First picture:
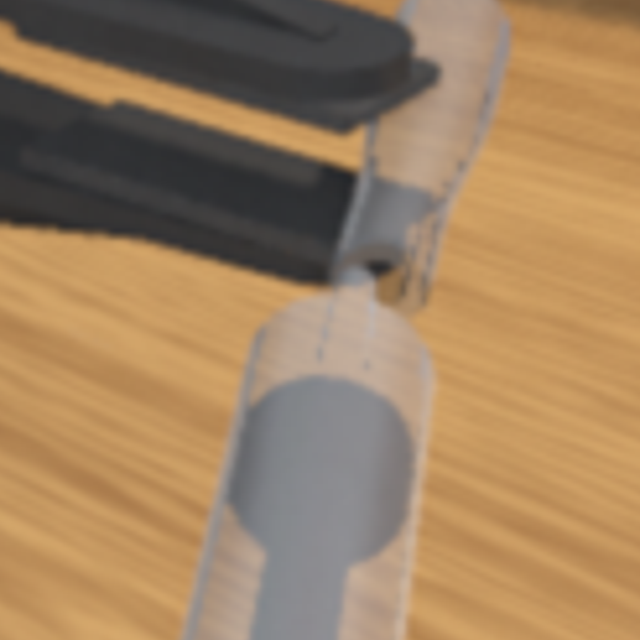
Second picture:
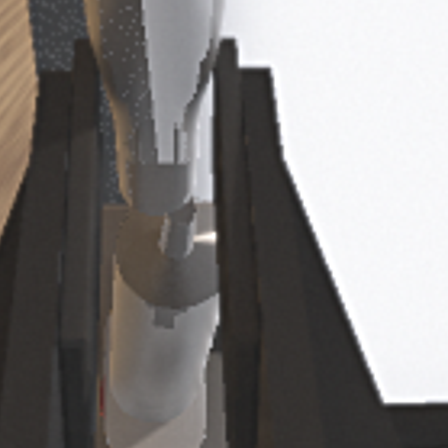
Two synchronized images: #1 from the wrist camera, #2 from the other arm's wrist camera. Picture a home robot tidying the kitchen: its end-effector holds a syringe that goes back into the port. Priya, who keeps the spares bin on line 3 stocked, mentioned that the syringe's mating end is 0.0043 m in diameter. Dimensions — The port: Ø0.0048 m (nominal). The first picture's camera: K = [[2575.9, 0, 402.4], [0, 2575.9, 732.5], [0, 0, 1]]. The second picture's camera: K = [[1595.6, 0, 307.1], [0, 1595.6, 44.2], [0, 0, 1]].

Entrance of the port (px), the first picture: (379, 284)
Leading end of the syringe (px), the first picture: (355, 285)
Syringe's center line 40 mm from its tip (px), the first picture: (310, 540)
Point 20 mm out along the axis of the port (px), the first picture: (349, 389)
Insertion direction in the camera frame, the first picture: [0.12, -0.58, 0.81]
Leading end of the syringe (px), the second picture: (181, 210)
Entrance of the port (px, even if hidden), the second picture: (157, 180)
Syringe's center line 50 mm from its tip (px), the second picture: (164, 317)
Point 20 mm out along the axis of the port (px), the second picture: (158, 239)
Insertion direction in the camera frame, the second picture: [0.08, -0.46, -0.89]
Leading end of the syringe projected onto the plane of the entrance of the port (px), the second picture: (182, 191)
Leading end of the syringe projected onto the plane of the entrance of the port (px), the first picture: (365, 254)
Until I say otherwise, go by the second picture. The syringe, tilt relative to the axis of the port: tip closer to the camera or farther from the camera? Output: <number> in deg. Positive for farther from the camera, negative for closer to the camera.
-2.8
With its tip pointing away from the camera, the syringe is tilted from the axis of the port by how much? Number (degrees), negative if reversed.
-2.8
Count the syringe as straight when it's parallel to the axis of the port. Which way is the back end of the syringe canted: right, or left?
It's canted left.
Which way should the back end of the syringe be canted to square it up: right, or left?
It should be canted right.
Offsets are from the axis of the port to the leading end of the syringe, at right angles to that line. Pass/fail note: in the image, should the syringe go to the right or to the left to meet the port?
To the left
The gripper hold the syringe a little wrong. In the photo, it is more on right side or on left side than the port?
Right side
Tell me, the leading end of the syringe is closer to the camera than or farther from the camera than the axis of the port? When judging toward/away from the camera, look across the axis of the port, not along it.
Closer
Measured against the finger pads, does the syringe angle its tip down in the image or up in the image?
Up
